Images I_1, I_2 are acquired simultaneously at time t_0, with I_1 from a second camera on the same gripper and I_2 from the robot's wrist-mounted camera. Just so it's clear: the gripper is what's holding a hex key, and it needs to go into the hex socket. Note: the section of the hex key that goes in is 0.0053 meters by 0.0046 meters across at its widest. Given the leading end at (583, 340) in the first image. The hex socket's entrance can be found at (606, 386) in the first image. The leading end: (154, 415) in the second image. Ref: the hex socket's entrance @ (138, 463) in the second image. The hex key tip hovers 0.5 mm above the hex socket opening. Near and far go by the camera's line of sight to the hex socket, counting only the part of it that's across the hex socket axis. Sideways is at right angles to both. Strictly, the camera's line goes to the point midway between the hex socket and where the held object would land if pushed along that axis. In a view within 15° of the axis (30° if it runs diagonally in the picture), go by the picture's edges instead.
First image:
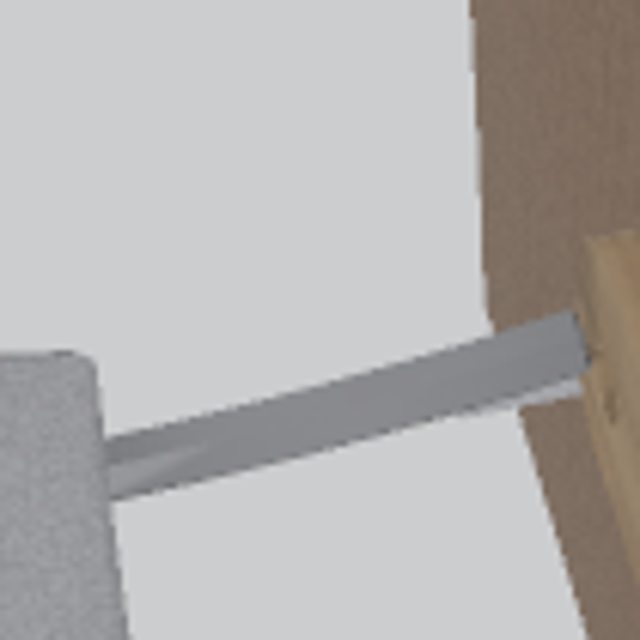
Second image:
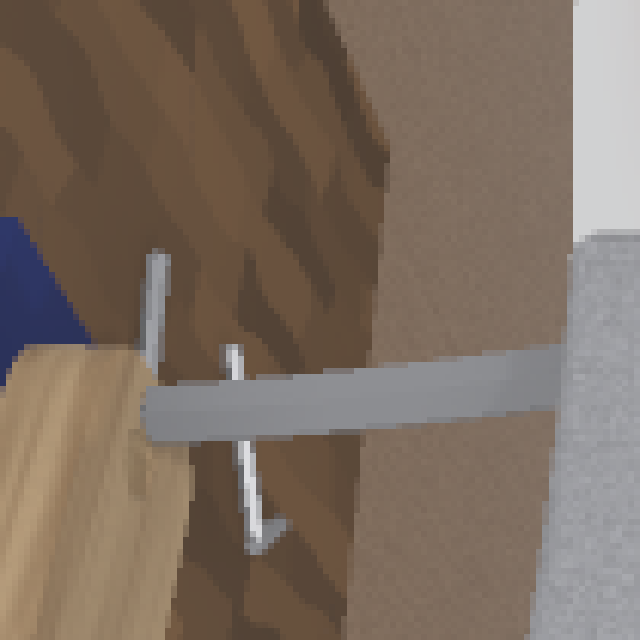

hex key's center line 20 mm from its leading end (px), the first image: (305, 422)
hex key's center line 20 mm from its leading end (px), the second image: (389, 397)
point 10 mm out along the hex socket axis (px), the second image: (262, 466)
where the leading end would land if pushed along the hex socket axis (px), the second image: (149, 415)
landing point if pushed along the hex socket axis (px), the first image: (589, 338)
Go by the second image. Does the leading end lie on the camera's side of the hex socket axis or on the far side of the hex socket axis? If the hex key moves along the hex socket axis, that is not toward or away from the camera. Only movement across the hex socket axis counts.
far side
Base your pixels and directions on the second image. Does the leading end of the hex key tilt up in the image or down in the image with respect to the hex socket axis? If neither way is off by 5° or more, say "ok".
ok
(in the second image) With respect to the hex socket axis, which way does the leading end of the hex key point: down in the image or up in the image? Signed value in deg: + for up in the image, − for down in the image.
-3.9
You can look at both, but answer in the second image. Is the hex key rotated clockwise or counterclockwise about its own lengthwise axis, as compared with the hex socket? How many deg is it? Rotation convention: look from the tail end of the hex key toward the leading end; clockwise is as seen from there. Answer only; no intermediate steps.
0.7° clockwise
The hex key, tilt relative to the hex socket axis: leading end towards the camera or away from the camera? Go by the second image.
away
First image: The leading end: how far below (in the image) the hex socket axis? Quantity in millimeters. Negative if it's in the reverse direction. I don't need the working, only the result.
-3.6
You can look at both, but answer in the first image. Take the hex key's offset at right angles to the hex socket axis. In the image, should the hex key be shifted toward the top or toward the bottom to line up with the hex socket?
Toward the bottom
